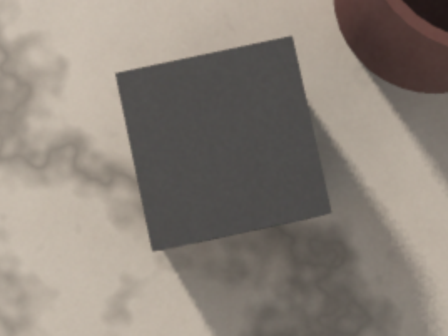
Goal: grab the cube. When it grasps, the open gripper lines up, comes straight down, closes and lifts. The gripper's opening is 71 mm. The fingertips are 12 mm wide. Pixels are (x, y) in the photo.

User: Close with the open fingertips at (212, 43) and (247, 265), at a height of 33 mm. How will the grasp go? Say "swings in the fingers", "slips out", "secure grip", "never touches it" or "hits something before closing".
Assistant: secure grip
